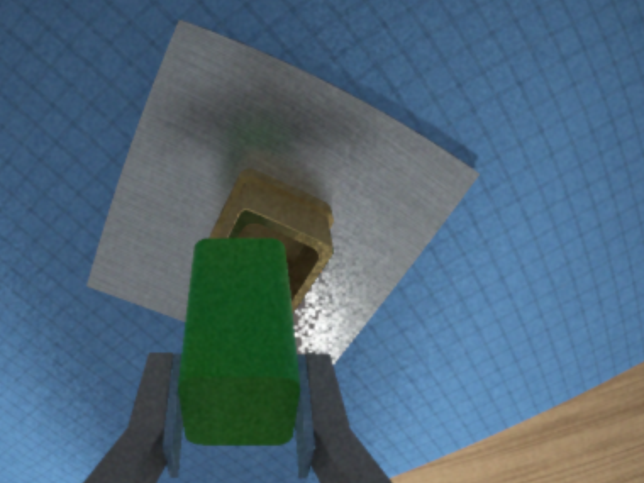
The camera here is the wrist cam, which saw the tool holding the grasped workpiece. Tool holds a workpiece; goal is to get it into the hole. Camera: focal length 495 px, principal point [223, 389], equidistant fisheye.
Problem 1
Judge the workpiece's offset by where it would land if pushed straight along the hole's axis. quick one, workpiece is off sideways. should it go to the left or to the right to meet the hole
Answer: to the right

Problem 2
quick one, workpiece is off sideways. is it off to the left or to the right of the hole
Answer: to the left

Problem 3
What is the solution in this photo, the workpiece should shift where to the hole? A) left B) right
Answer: B

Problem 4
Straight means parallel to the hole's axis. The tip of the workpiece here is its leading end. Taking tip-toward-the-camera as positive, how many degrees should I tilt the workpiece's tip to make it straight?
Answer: -5 degrees

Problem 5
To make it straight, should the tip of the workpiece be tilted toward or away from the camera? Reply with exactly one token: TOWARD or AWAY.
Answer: AWAY

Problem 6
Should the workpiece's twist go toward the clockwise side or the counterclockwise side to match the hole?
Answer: clockwise

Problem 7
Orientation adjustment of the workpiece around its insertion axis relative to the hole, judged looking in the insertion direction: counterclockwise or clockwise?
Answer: clockwise

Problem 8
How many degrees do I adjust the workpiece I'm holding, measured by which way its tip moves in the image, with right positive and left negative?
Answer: 4°

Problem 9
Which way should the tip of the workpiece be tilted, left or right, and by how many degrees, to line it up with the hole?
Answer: Right, 4 degrees

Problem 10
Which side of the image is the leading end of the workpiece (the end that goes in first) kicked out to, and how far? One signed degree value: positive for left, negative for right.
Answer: 4°

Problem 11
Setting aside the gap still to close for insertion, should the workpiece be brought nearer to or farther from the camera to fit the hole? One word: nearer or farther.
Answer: farther

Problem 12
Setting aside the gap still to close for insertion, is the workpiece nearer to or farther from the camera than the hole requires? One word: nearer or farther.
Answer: nearer

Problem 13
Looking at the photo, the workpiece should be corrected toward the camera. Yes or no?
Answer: No
